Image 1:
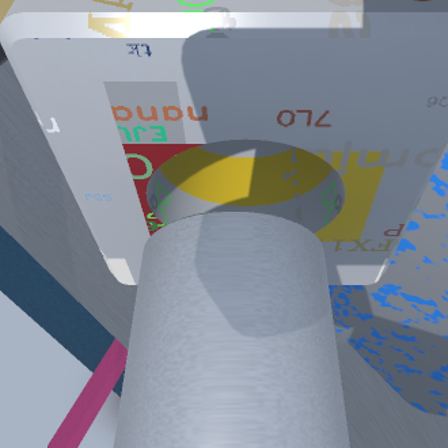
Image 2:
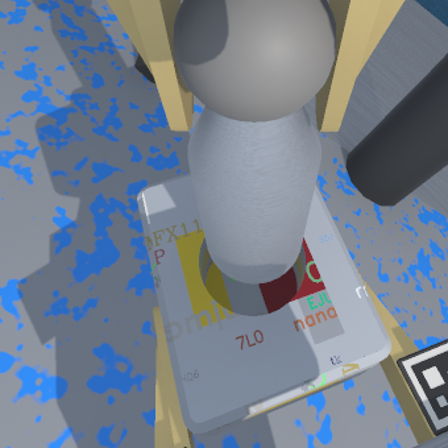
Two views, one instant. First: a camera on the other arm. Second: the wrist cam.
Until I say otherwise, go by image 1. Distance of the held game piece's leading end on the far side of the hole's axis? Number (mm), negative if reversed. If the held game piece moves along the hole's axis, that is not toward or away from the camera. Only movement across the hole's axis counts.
+3.9

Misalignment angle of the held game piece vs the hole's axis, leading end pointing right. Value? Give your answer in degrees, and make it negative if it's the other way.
-1

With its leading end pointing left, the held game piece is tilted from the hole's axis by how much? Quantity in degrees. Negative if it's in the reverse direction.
+1

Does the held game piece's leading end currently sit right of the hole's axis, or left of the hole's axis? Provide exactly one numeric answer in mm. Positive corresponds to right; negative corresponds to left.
-1.7

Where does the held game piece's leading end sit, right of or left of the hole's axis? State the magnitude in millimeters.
1.7 mm left
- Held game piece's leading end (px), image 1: (233, 254)
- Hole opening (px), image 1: (245, 201)
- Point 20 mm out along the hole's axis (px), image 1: (245, 346)
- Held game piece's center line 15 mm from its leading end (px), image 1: (232, 370)
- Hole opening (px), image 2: (252, 258)
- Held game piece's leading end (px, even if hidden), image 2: (254, 234)
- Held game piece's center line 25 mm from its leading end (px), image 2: (254, 193)
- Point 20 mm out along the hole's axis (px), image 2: (253, 230)
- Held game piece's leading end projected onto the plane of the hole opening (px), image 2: (253, 243)
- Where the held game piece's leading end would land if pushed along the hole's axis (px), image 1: (234, 214)
